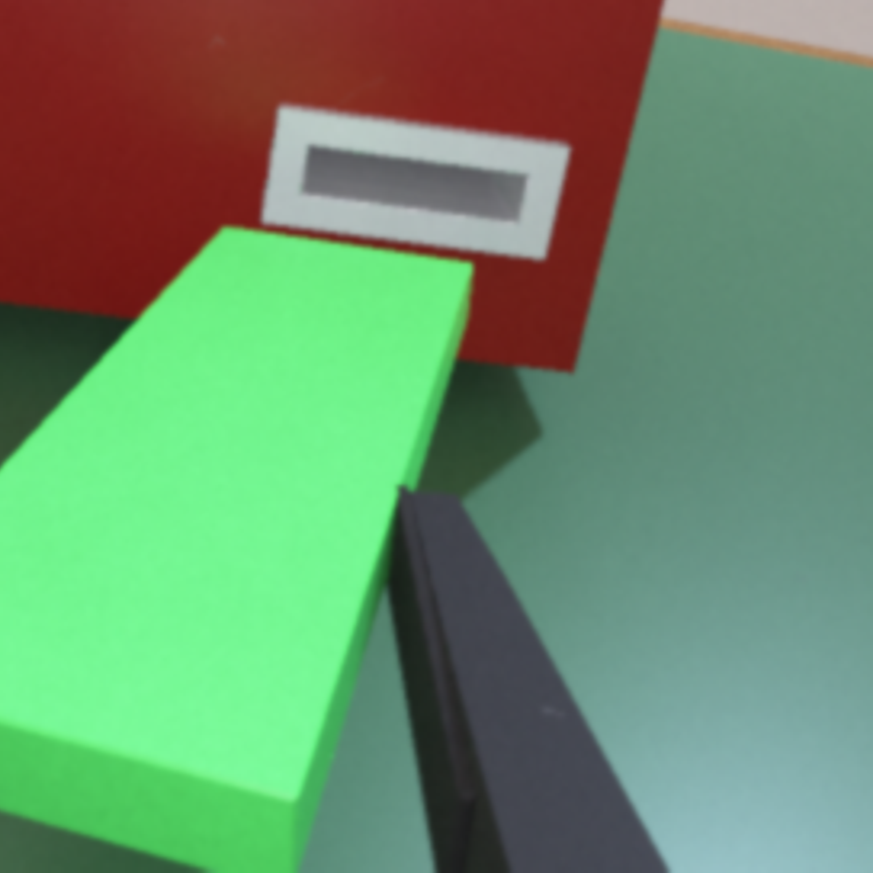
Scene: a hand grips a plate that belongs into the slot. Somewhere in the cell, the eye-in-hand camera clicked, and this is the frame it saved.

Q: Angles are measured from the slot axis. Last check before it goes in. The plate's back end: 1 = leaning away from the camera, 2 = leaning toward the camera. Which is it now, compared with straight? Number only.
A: 2

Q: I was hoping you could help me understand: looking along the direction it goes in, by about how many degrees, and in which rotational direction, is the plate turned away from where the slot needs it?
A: 6° counterclockwise

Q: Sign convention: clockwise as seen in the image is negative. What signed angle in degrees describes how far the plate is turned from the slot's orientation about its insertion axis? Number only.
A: 6

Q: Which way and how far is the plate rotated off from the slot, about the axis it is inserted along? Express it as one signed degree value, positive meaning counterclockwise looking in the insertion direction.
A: +6°

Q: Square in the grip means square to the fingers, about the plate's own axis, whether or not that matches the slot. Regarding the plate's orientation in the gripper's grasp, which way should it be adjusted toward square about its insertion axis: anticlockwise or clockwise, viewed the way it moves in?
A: Clockwise

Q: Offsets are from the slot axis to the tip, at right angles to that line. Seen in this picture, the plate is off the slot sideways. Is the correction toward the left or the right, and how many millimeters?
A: Toward the right, 10.9 mm

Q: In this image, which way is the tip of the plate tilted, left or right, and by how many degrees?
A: Right, 16 degrees

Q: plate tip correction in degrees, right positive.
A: -16
